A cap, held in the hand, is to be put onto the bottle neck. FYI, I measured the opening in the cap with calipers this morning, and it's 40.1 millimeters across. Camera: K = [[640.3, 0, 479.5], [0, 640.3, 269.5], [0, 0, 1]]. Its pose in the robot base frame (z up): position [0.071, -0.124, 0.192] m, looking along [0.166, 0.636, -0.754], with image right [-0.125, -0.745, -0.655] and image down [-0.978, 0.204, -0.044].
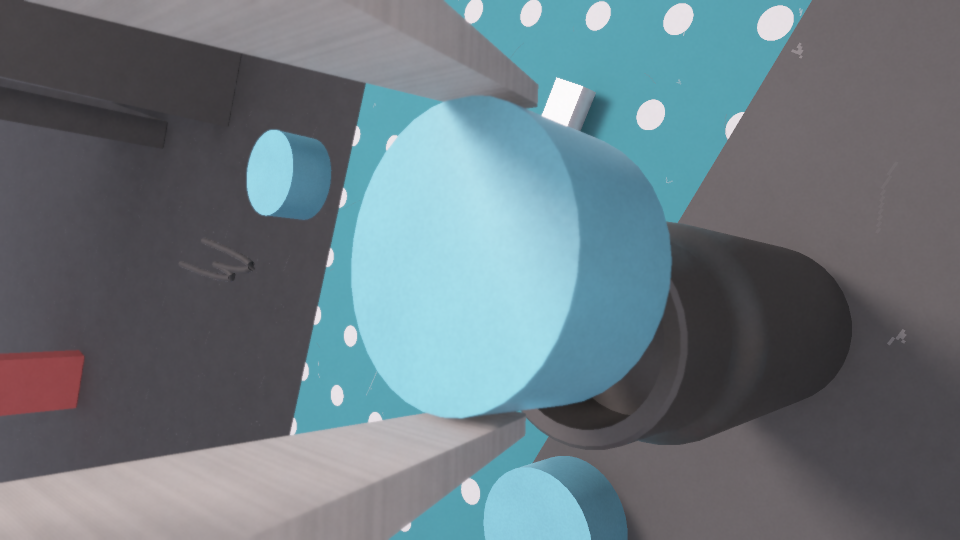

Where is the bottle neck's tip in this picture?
(577, 336)

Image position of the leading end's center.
(546, 268)

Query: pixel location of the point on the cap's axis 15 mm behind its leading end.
(482, 259)

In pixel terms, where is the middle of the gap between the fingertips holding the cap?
(511, 260)

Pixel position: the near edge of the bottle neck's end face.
(680, 341)

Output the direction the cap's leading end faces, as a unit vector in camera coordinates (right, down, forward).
[0.68, 0.08, 0.73]

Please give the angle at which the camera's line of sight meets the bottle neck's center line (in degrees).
32

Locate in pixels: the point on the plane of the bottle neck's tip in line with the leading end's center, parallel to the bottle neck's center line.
(582, 271)

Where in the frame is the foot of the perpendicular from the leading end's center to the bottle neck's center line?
(541, 338)

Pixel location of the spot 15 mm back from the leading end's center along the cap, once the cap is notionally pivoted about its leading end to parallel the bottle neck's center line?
(485, 263)

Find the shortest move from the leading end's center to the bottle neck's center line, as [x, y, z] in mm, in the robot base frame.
[-10.9, 3.0, 0.0]

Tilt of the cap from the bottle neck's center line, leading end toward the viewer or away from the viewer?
Toward

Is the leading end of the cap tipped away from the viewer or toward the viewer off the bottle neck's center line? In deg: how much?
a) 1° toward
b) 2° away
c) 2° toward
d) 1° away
c

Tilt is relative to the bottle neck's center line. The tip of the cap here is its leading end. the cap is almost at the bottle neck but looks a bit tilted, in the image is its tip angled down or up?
its tip is angled down.

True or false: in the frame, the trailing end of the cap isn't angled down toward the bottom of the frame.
True

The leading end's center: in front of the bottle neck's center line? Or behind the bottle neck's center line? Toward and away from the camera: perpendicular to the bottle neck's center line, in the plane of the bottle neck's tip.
In front

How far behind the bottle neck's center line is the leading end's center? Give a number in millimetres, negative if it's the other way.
-1

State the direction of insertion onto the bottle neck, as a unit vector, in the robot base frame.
[0.00, 0.00, -1.00]

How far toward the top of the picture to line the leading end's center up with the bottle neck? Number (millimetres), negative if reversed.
-11

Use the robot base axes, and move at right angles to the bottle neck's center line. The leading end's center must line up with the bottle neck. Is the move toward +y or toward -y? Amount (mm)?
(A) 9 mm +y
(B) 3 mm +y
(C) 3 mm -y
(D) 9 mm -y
B
